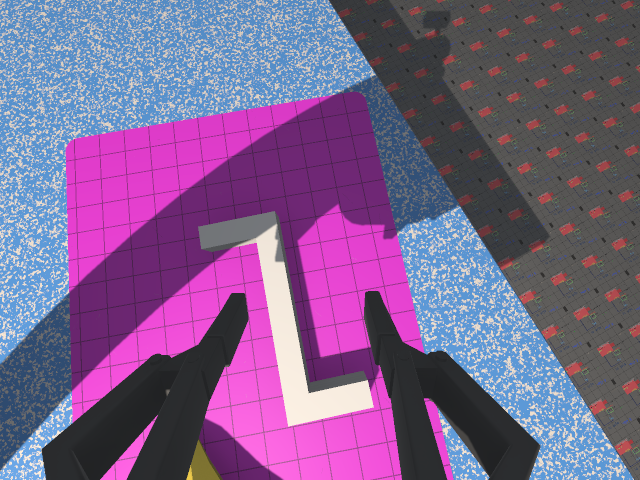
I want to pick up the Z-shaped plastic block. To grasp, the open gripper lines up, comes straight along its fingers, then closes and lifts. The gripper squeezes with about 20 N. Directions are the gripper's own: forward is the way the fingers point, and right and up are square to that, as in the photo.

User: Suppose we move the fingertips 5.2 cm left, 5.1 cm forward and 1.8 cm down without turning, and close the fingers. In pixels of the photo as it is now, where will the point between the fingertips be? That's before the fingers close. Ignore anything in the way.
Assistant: (244, 287)

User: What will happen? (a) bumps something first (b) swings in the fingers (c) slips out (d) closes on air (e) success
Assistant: a
